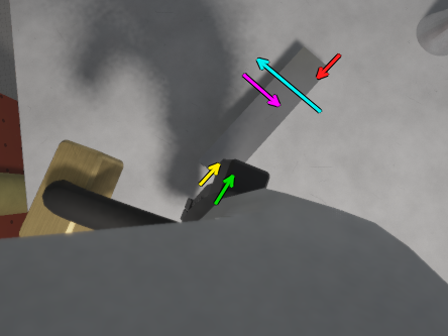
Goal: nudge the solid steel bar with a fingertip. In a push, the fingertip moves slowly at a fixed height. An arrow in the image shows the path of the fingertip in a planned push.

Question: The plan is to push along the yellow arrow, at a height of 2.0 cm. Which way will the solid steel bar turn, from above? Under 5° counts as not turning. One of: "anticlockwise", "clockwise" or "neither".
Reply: neither
